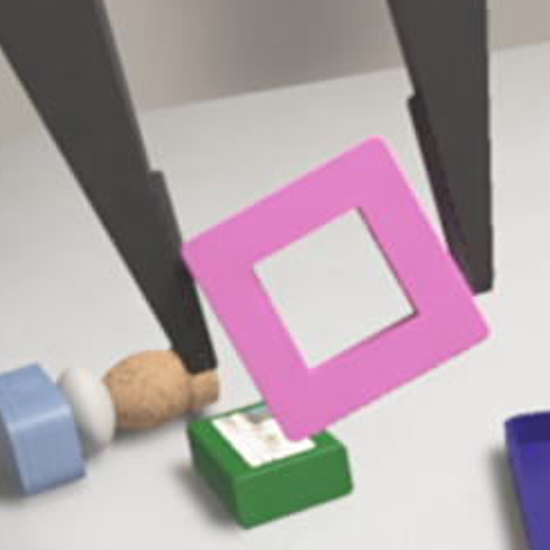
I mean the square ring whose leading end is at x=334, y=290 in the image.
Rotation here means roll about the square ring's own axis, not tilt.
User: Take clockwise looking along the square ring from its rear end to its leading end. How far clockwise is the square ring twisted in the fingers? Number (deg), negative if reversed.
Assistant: 13
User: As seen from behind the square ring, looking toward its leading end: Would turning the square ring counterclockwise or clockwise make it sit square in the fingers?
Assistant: Counterclockwise
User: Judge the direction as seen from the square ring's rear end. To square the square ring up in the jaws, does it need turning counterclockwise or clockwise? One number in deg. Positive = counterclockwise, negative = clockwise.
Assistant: 13
